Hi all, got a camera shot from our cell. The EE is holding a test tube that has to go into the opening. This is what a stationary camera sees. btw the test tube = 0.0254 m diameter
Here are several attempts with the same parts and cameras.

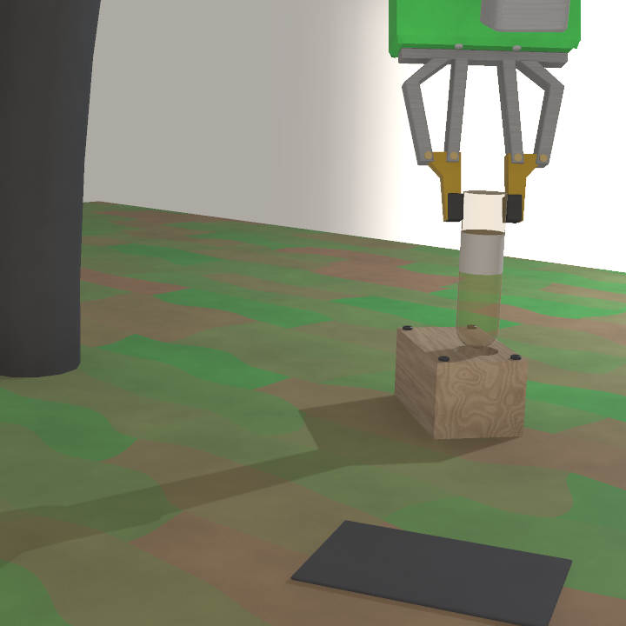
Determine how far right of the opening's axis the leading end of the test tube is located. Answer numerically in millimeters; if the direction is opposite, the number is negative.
0
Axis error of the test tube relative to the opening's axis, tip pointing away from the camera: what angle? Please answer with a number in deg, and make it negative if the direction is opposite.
0
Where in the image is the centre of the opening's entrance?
(476, 350)
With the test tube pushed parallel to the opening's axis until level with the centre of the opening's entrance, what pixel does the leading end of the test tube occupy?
(476, 350)

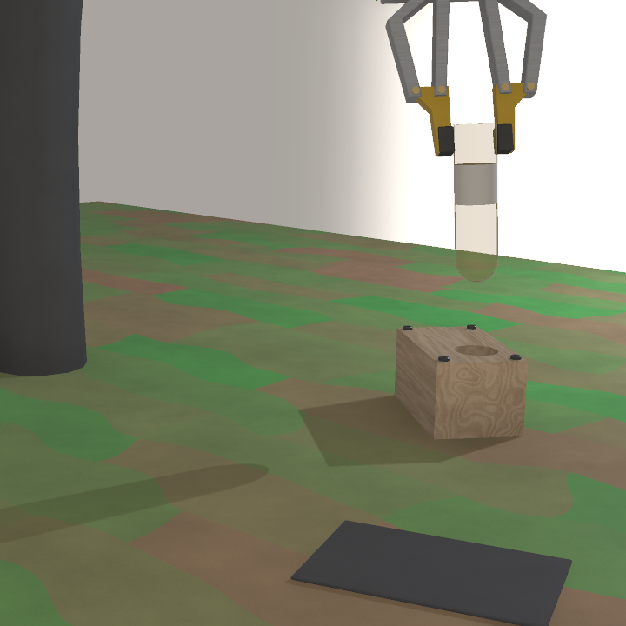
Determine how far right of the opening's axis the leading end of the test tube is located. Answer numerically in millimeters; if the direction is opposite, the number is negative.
-2
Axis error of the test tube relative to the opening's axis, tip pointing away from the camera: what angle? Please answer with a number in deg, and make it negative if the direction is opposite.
-1
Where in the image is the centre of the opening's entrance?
(476, 350)
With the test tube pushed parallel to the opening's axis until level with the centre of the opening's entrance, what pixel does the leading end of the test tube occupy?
(473, 347)
